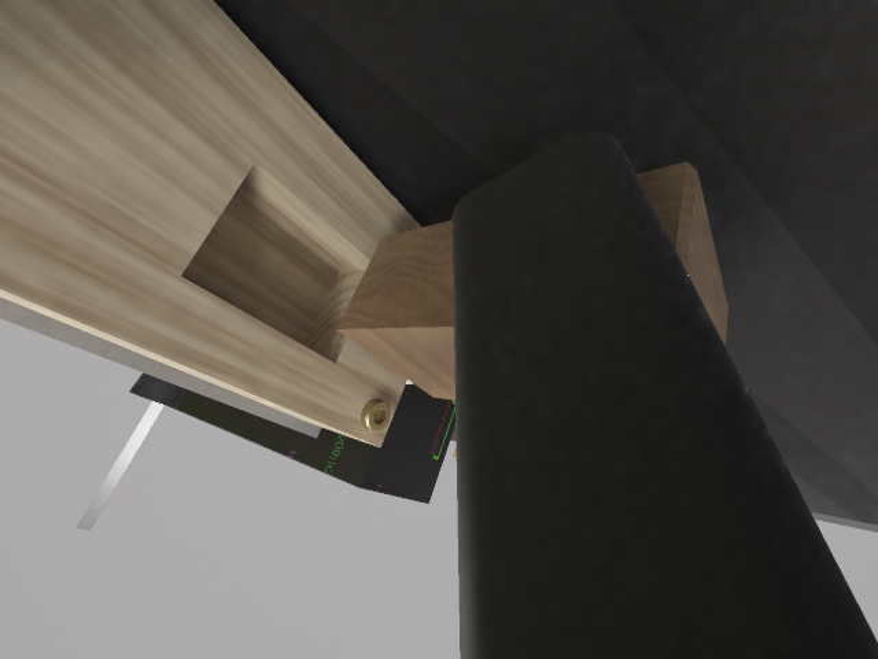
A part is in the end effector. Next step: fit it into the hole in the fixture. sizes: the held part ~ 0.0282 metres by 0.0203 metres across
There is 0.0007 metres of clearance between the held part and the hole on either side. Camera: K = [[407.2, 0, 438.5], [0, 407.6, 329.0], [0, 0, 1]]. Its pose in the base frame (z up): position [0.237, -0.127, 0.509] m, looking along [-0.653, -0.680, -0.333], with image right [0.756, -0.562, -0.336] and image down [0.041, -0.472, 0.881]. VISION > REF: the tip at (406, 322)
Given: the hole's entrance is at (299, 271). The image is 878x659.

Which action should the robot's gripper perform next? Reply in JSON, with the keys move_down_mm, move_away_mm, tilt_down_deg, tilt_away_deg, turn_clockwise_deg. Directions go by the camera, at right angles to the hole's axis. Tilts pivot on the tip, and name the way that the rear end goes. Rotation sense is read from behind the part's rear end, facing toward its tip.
{"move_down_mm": -9.7, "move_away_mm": -20.0, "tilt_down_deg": 3, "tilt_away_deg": 1, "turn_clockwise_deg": -3}

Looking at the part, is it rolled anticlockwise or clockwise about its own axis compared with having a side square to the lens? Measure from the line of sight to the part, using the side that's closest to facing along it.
Clockwise

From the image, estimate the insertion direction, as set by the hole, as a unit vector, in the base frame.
[-1.00, 0.00, 0.00]

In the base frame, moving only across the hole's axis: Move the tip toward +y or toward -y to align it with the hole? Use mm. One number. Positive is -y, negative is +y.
-22.1

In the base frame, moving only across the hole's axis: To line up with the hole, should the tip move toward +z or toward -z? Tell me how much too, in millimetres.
2.4 mm +z

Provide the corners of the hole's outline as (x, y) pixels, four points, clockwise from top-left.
(255, 161), (379, 268), (335, 363), (180, 276)

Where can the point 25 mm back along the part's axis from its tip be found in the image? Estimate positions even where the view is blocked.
(513, 318)

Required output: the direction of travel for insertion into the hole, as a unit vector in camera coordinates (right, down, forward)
[-0.76, -0.04, 0.65]

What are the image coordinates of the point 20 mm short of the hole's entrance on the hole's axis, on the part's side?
(374, 264)

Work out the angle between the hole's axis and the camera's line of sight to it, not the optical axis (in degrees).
31

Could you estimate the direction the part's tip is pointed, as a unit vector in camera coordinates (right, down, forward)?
[-0.75, 0.01, 0.67]

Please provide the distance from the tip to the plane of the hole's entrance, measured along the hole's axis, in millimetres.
5.9

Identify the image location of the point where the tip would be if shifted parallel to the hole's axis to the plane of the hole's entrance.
(386, 321)

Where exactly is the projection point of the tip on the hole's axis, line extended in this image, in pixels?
(318, 269)

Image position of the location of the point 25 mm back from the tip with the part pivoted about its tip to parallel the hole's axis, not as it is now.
(514, 326)
